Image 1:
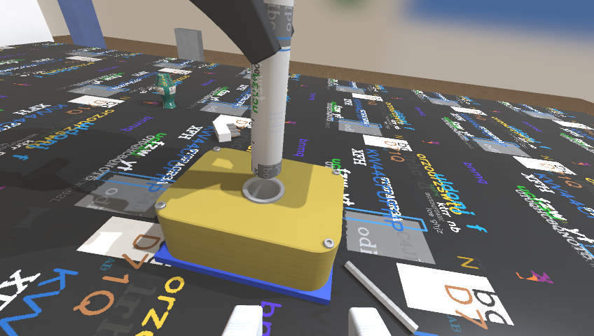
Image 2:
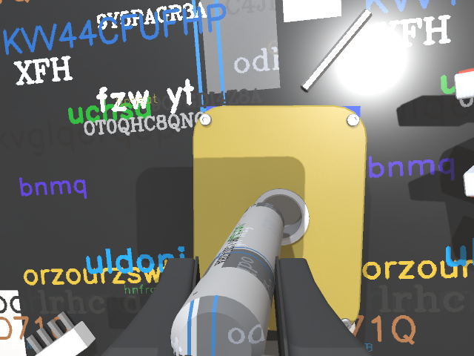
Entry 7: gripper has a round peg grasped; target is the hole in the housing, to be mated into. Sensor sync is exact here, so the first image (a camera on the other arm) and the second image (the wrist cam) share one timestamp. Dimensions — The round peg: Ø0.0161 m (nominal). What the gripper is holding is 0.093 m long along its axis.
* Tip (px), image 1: [266, 172]
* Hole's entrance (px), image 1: [263, 187]
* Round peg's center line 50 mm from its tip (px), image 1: [269, 78]
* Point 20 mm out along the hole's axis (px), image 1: [264, 156]
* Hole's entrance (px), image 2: [279, 217]
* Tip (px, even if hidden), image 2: [263, 222]
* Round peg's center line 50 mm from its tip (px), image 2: [247, 263]
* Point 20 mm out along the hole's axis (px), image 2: [277, 229]
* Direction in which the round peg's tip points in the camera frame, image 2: [0.15, -0.11, 0.98]
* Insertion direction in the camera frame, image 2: [0.15, -0.11, 0.98]
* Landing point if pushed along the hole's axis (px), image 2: [264, 218]
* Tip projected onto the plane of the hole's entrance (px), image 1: [265, 181]
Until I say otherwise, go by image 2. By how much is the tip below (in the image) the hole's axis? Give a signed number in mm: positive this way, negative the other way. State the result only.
+0.7
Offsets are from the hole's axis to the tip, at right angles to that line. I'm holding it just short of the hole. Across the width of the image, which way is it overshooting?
To the left.
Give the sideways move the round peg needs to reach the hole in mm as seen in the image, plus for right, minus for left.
+5.9 mm
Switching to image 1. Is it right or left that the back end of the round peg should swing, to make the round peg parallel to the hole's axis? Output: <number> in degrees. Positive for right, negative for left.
0
